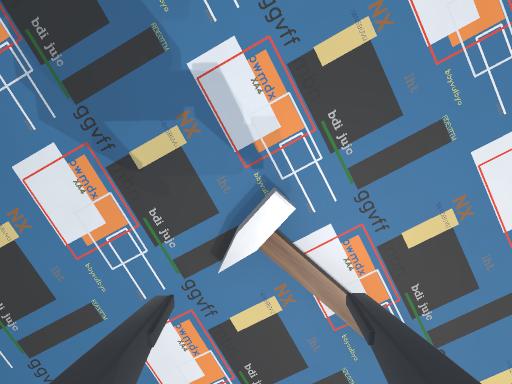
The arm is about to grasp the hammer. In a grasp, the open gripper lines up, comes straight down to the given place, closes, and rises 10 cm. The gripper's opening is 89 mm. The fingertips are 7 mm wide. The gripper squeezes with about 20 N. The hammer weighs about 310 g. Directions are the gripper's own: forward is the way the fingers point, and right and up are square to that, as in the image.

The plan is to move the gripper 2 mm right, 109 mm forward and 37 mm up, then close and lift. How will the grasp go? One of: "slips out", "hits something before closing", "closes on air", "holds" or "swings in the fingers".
slips out
